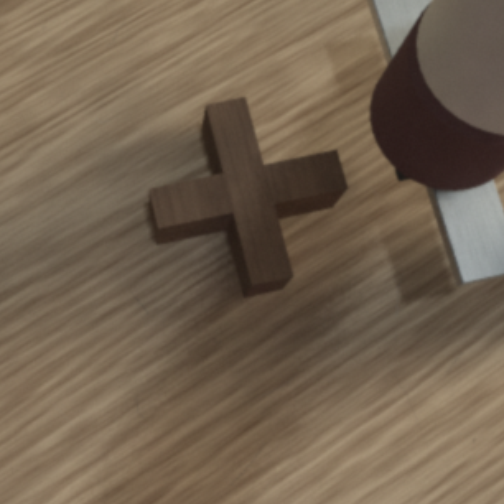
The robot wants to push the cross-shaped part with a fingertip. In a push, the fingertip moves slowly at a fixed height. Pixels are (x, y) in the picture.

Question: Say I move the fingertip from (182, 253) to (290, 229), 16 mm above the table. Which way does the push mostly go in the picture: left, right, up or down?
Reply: right

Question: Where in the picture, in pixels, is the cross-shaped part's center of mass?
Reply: (244, 198)

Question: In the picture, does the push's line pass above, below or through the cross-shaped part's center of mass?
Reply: Below it

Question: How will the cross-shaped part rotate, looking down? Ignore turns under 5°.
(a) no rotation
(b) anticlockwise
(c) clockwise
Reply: b
